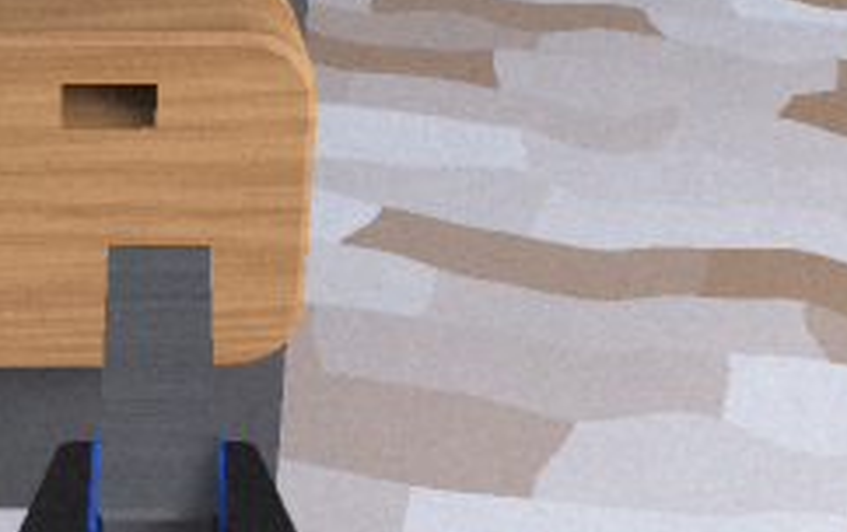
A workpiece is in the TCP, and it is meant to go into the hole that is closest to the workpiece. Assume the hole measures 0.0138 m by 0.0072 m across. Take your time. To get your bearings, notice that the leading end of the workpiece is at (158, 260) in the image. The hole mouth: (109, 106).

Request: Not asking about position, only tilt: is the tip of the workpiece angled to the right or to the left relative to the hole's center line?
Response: right

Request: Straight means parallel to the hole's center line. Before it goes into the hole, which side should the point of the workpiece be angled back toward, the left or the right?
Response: It should be angled back toward the left.

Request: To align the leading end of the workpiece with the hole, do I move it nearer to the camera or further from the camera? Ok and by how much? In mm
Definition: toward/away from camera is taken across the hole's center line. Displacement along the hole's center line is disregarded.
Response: 0.8 mm nearer

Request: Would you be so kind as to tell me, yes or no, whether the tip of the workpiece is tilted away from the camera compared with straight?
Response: No

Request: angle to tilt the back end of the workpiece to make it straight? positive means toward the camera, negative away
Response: +5°

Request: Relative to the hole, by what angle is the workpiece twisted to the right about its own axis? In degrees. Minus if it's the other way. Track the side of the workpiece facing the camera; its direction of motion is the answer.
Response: -1

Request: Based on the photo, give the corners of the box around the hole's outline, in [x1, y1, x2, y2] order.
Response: [61, 84, 157, 128]

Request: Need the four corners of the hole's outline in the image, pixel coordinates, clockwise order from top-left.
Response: (61, 84), (157, 84), (156, 128), (61, 128)

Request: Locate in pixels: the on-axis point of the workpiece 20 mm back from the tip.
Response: (158, 364)

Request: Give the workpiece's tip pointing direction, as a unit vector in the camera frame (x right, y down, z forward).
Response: [0.00, -0.44, 0.90]

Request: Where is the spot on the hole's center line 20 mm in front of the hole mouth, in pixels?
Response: (112, 172)

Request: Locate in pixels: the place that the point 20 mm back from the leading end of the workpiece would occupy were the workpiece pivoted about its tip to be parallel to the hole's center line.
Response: (167, 352)

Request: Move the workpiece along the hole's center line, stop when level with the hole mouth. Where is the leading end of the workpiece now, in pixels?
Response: (144, 108)

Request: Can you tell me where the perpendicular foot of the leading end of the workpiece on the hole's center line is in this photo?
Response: (117, 258)
